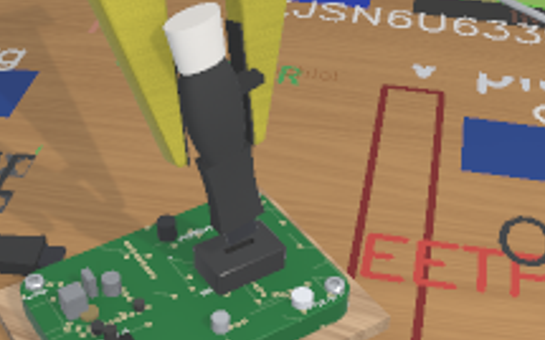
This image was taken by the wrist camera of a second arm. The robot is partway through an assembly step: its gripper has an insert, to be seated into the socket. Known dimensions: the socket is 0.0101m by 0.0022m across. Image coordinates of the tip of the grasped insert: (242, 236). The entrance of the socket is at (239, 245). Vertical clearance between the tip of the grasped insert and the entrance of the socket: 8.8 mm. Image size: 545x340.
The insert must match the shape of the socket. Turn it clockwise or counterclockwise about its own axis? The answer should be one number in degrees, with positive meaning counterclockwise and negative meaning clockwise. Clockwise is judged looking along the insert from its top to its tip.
-1
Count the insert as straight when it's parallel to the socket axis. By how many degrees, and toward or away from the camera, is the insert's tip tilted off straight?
3 degrees, away from the camera.
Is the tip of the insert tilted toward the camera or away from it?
away
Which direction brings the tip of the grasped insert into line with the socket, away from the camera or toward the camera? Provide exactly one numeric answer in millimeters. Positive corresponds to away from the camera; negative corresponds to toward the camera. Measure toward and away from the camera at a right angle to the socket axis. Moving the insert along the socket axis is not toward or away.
5.9
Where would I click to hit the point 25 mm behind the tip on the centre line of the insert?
(227, 171)
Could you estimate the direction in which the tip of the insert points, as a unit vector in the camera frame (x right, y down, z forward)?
[0.21, 0.71, 0.67]
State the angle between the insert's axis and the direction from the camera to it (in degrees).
45
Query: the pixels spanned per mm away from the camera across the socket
2.3
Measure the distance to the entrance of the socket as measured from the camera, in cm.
29.1 cm
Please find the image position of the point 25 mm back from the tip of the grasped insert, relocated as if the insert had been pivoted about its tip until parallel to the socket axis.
(241, 166)
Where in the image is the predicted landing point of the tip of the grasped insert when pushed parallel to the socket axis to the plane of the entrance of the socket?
(242, 259)
